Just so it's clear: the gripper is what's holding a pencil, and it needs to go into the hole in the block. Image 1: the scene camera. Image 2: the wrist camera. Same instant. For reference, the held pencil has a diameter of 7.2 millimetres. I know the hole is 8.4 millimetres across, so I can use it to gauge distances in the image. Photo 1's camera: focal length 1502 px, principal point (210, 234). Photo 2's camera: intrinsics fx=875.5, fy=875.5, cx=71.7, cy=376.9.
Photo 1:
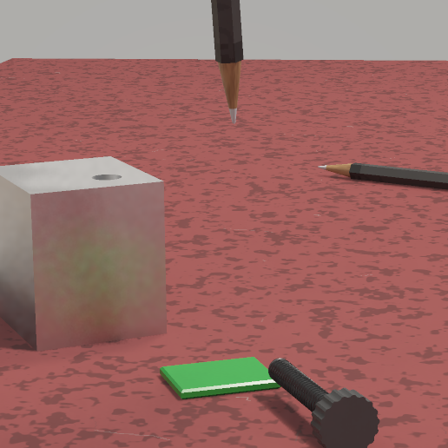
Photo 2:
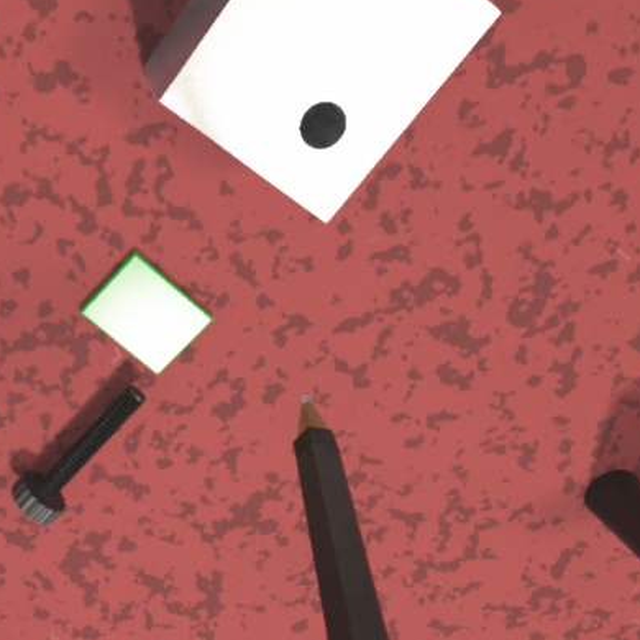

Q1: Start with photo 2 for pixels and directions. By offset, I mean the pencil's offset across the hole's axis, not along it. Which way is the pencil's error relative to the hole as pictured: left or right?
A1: Left
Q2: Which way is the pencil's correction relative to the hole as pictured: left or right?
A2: Right
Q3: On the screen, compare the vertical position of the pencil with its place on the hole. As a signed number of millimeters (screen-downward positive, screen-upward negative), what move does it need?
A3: -43.3 mm
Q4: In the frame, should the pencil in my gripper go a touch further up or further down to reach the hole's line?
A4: up
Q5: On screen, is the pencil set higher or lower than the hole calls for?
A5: lower
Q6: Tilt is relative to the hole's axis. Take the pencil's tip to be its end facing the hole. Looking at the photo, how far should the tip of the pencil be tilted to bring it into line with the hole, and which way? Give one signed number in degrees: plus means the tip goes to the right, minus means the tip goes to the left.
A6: -8°
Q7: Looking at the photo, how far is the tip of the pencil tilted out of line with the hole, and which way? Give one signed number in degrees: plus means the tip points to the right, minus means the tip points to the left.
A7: 8°
